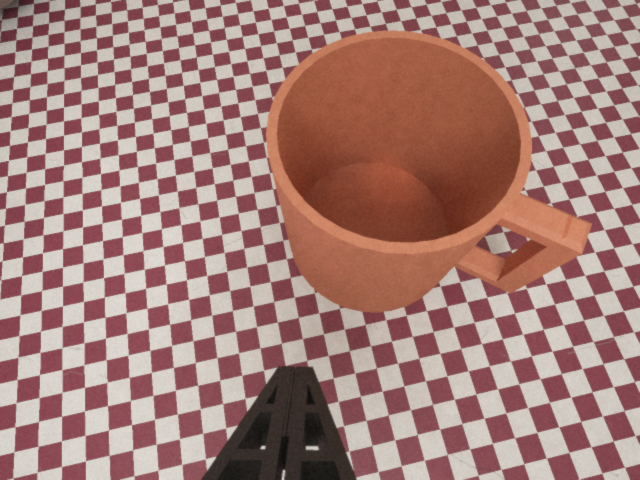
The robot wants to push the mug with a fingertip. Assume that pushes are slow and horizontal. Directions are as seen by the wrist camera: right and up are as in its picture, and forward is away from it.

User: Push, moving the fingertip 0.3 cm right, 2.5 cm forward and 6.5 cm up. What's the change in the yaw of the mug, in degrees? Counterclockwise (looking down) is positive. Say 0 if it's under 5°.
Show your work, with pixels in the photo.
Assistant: The push goes from (295, 380) to (308, 189).
In the photo, it goes mostly up.
The center of mass is at (390, 205). Projected to the push's height, it's at (400, 177).
The push's line passes left of the center of mass.
Pushing up, left of the center of mass, turns it clockwise.
Answer: -25
